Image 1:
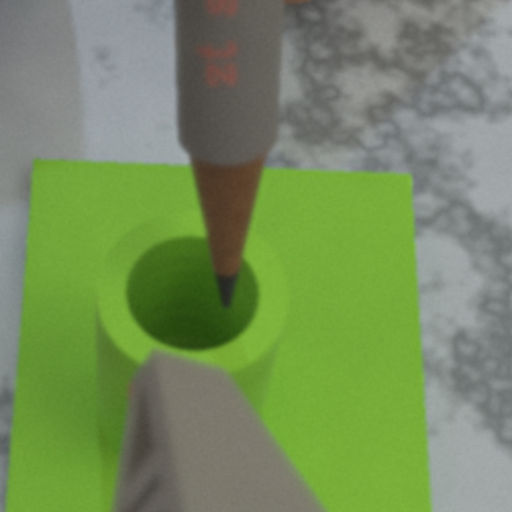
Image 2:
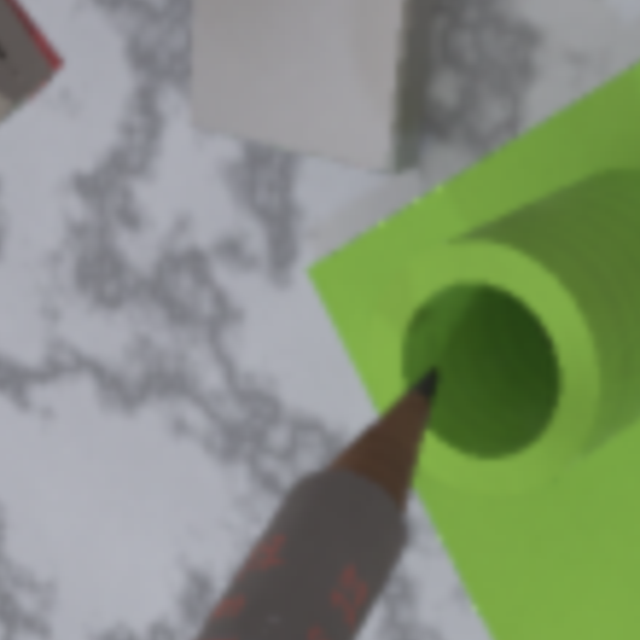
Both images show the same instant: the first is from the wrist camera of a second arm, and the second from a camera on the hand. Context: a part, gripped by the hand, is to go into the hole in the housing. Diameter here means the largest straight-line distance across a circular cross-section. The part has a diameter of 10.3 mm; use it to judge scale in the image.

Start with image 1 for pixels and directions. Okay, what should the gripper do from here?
Tilt the part's rear end 6° right and 17° to the near side, pivoting on its leading end. Move the part 4.1 mm left. Then guide it straight in.
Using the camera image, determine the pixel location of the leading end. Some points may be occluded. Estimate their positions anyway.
(226, 305)
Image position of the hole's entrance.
(192, 292)
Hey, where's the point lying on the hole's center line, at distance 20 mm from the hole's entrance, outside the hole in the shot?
(205, 191)
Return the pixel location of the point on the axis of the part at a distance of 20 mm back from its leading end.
(227, 162)
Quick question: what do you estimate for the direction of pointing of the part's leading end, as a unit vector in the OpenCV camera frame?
[0.05, 0.67, 0.74]
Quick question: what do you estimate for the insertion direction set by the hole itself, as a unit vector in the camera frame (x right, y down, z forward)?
[-0.01, 0.41, 0.91]
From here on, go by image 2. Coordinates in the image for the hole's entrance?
(478, 372)
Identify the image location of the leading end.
(434, 373)
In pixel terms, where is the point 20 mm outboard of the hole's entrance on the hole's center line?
(351, 445)
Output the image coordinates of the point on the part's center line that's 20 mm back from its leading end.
(358, 500)
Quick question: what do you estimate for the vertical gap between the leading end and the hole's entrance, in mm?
0.3
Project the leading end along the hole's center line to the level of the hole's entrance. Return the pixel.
(436, 372)
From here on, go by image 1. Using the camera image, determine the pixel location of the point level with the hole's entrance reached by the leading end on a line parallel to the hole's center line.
(226, 306)
